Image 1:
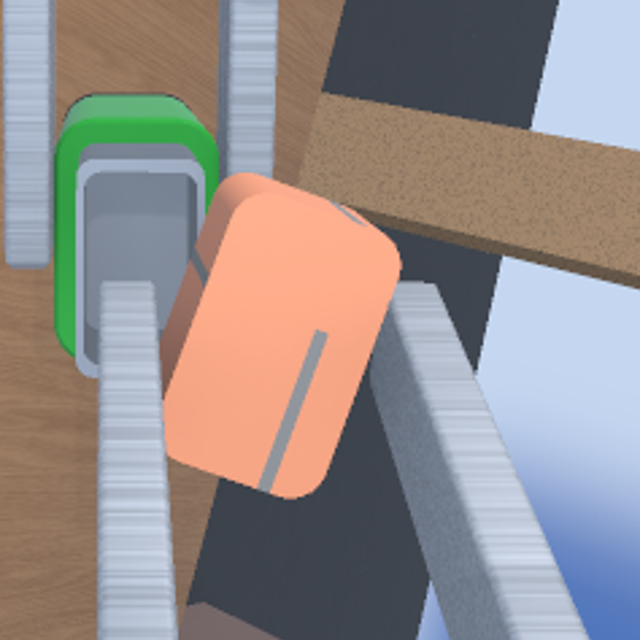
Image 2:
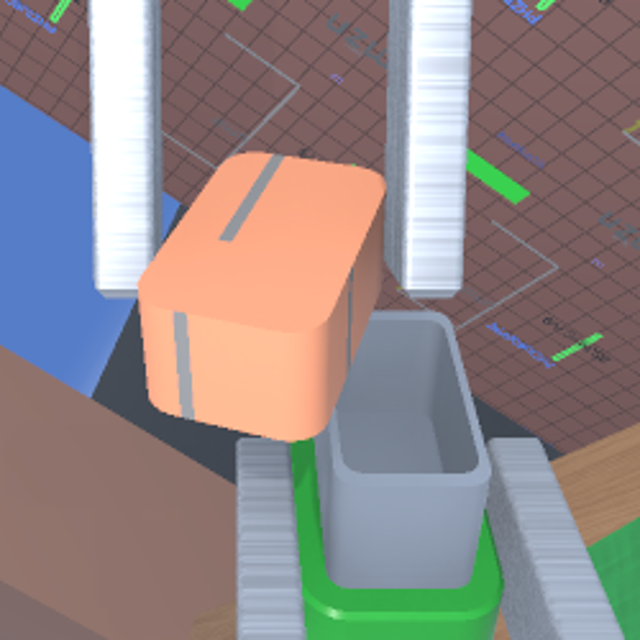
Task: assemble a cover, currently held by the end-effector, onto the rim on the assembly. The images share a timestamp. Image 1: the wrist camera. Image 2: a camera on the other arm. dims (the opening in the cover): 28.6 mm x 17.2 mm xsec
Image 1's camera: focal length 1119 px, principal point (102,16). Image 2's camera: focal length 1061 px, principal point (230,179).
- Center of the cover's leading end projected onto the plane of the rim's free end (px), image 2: (271,366)
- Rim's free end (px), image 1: (140,268)
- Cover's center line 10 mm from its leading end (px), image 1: (271,335)
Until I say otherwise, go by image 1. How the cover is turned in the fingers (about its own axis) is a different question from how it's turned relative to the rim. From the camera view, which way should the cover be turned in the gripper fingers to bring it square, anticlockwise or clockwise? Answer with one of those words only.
anticlockwise
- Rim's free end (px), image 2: (397,389)
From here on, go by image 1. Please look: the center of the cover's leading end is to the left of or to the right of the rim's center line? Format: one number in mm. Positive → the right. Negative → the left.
+13.9
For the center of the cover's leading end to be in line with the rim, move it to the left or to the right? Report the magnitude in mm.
Left, 13.9 mm
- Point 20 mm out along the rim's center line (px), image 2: (413,243)
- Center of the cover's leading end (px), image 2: (272,334)
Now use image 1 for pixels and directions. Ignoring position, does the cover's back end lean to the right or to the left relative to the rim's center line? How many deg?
Right, 2 deg
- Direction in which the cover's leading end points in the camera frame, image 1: [-0.04, -0.02, 1.00]
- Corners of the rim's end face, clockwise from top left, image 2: (316,310), (448,310), (495,486), (335,486)
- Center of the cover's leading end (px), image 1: (256,309)
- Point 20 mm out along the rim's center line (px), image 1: (146,311)
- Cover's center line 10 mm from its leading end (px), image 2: (270,261)
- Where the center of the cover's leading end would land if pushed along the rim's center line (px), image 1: (251,299)
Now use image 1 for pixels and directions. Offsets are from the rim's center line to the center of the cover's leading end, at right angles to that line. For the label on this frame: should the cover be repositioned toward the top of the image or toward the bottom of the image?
Top
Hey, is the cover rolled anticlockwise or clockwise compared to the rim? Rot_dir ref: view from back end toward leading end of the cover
Clockwise
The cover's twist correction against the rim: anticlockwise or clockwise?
The twist correction is anticlockwise.
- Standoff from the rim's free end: 4.8 mm
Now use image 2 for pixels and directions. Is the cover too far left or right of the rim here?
left
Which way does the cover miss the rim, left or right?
left
